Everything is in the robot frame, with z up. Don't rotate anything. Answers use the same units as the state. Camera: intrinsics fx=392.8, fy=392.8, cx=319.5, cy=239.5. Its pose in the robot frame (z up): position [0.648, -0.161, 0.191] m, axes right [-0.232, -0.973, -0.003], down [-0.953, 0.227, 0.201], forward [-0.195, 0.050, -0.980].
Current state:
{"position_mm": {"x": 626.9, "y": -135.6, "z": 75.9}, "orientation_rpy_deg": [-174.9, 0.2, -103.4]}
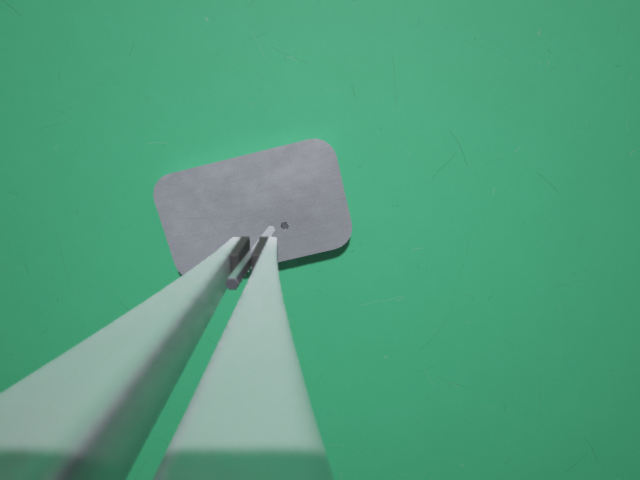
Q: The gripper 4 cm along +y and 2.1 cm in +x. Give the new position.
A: {"x": 647.9, "y": -95.6, "z": 75.9}
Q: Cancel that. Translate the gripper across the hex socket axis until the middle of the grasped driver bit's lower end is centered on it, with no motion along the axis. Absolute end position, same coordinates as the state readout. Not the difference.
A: {"x": 622.5, "y": -137.0, "z": 75.9}
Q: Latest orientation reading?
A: [-174.9, 0.2, -103.4]
